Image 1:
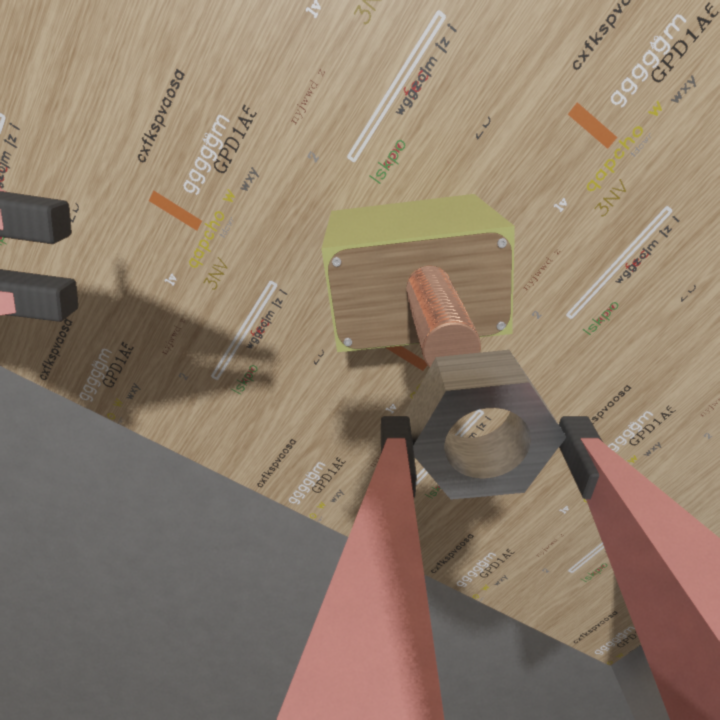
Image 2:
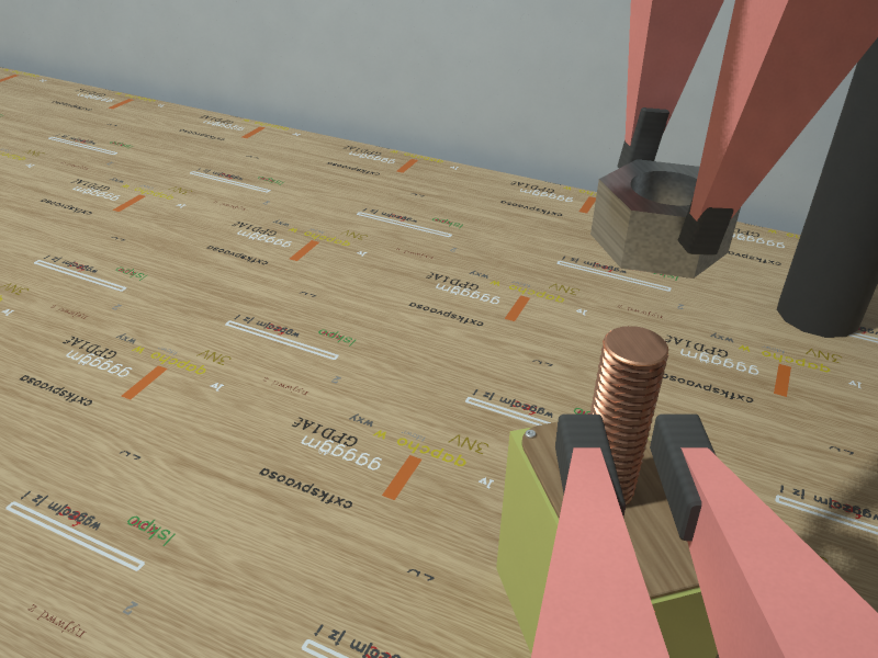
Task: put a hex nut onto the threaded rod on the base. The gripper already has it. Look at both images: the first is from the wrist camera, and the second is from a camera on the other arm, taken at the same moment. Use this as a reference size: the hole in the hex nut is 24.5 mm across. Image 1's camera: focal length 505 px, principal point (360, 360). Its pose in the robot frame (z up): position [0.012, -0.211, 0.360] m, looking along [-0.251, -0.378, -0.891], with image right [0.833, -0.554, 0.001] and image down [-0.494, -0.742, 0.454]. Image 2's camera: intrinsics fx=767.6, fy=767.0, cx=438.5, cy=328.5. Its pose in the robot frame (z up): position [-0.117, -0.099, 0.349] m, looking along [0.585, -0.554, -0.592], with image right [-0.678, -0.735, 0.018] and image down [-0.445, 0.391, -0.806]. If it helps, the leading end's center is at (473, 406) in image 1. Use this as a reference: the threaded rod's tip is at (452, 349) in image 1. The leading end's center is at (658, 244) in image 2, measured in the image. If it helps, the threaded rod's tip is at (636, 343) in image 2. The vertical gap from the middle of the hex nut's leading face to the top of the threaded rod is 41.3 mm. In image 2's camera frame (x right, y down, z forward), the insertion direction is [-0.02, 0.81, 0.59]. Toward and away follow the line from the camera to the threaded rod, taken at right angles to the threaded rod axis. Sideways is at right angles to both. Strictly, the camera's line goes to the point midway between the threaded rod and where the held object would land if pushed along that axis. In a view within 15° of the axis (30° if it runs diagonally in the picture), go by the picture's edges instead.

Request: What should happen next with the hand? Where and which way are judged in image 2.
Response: It's lined up and straight, so slide it straight on.
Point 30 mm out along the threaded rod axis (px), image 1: (466, 388)
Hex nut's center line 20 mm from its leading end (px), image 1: (487, 443)
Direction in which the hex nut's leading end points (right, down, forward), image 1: [0.00, -0.45, 0.89]
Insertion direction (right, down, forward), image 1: [0.00, -0.45, 0.89]
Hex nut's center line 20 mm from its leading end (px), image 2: (669, 188)
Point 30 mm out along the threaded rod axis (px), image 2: (651, 273)
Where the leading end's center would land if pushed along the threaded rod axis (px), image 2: (636, 343)
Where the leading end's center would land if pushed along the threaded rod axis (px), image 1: (452, 350)
